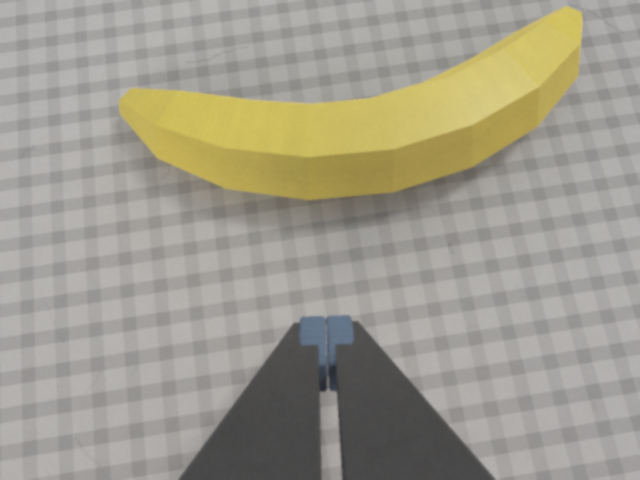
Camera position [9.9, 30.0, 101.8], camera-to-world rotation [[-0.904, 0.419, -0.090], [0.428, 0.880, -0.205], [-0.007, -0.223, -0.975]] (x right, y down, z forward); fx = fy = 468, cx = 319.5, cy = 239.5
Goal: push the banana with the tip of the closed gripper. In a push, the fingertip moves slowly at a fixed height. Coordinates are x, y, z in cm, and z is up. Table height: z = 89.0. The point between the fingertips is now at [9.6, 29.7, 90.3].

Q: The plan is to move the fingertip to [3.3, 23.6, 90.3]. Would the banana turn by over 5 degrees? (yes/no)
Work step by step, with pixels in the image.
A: The push goes from [325, 328] to [436, 31].
In the image, it goes mostly up.
The center of mass is at [373, 120].
The push's line passes right of the center of mass.
Pushing up, right of the center of mass, turns it counterclockwise.
Answer: yes

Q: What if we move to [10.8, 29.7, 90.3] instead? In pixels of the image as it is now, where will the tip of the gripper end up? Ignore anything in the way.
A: [281, 349]
